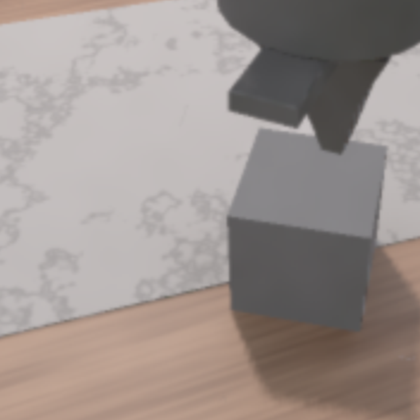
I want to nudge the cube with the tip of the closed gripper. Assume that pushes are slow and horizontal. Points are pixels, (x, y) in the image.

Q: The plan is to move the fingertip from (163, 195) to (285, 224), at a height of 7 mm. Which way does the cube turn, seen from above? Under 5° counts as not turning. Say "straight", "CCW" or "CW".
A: CW

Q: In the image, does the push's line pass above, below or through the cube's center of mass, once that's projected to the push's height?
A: Above it

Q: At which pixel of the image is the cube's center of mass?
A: (308, 228)
